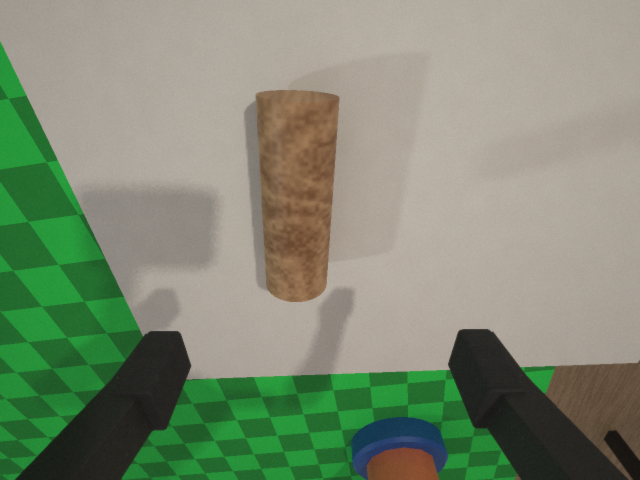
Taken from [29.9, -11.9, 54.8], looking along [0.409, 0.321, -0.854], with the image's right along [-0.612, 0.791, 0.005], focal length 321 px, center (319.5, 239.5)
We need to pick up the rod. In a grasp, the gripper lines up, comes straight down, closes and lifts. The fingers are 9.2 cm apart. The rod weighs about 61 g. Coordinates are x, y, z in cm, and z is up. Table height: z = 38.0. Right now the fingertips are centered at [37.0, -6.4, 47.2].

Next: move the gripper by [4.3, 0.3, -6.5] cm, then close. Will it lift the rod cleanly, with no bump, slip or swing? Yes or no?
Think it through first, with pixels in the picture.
Open fingertips: [198, 300] and [357, 299]
Their height above the table: 2.7 cm
Way in: clear.
The fingers overlap it by 0.9 cm from their tips.
They meet a corner or a slope.
That's too steep for friction to hold.
Answer: No

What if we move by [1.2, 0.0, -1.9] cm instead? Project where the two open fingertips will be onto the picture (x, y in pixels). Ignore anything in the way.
[190, 327] and [411, 326]

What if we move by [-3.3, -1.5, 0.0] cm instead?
[188, 264] and [507, 263]

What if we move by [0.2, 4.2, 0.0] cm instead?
[284, 396] and [519, 395]

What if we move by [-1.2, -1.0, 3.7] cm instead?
[109, 435] and [521, 433]
